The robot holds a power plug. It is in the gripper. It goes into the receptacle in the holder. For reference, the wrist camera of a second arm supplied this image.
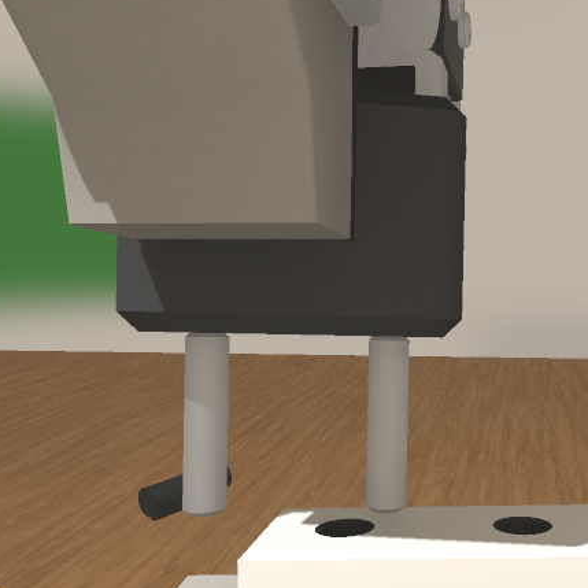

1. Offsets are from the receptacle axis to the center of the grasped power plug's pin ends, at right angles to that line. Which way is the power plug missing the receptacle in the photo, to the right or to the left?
It's missing it to the left.

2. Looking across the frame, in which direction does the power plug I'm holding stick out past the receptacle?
To the left.

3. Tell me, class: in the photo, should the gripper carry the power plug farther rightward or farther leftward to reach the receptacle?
It should carry it farther rightward.

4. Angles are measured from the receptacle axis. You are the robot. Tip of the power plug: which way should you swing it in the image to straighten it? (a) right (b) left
a

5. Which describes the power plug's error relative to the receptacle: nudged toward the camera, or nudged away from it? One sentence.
It's nudged away from the camera.

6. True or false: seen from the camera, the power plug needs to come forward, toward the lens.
True

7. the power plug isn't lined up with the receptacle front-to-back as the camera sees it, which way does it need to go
forward, toward the camera
